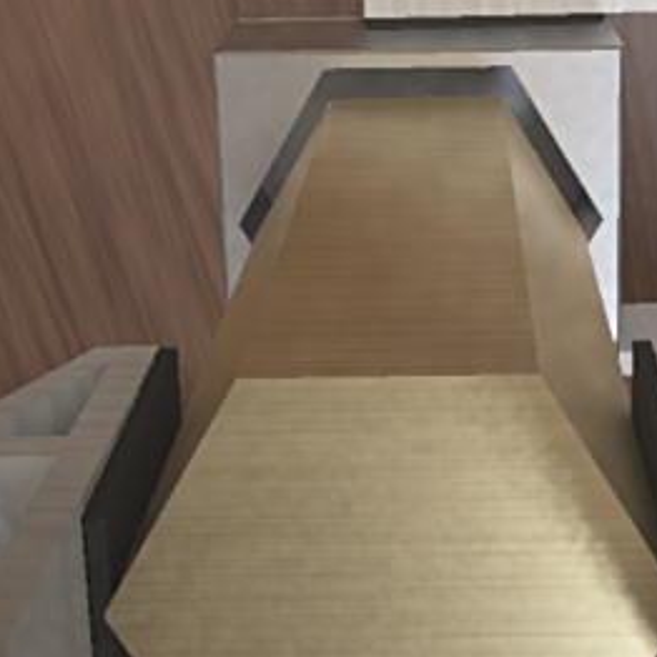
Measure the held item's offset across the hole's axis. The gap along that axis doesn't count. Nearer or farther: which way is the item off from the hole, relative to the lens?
Farther
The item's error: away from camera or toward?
Away from the camera.
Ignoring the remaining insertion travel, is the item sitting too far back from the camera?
Yes.
